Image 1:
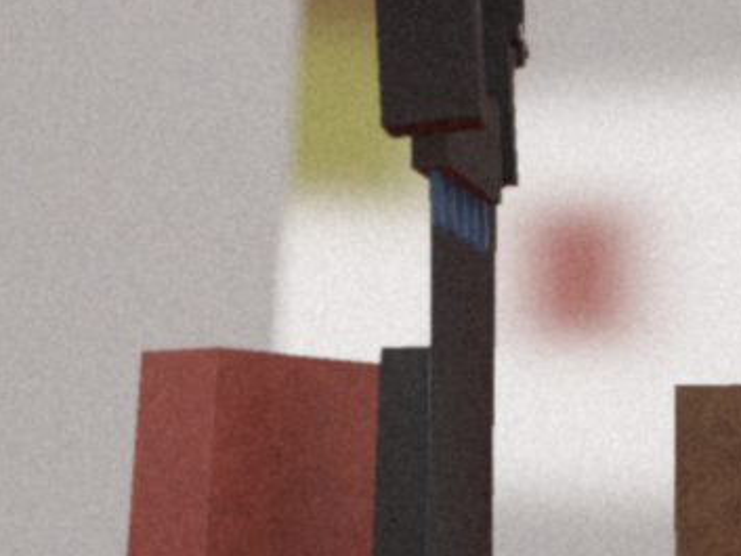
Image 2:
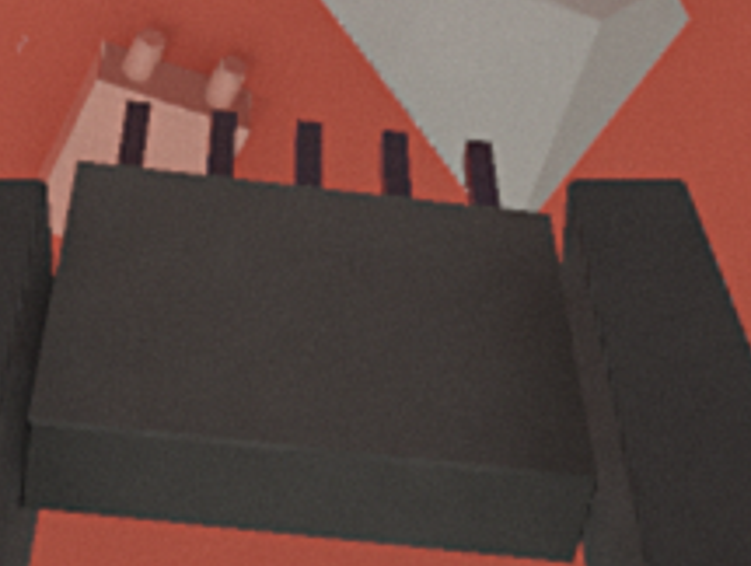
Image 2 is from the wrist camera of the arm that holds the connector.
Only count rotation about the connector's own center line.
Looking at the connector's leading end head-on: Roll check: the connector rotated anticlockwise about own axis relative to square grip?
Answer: yes
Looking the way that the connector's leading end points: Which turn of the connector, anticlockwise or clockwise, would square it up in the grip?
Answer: anticlockwise
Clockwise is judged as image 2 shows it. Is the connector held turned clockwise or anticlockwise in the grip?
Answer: clockwise
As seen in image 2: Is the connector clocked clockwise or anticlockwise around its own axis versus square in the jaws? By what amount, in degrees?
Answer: clockwise, 8.1°
